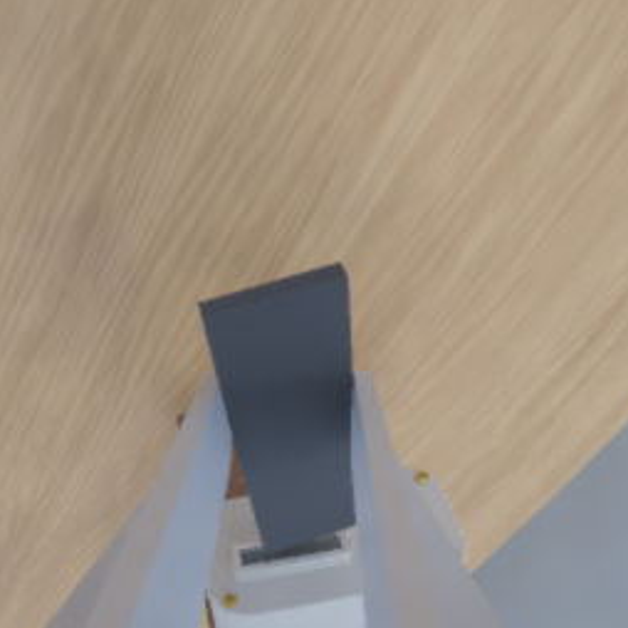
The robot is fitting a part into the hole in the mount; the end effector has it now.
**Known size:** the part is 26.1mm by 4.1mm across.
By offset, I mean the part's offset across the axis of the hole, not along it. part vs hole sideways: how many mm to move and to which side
5.4 mm, left
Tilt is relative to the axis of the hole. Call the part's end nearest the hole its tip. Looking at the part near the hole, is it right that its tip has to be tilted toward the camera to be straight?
Yes
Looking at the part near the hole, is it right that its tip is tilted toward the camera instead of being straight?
No
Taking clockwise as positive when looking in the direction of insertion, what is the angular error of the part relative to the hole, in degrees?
-6°
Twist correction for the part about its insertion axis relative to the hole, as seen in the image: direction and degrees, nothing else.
clockwise 6°
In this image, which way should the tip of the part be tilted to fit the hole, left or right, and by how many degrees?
Left, 4 degrees
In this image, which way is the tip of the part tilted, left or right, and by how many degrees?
Right, 4 degrees
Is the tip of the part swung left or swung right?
It's swung right.
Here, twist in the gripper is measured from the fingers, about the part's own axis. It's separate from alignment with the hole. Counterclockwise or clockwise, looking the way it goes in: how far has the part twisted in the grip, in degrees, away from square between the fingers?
counterclockwise, 19 degrees
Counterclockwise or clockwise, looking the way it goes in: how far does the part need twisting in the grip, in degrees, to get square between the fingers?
clockwise, 19 degrees
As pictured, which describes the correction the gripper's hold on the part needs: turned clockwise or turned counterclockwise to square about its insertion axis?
It needs to be turned clockwise.
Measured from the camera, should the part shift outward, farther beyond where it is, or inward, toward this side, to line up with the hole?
Inward
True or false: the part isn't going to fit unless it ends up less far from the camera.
True
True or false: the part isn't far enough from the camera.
False
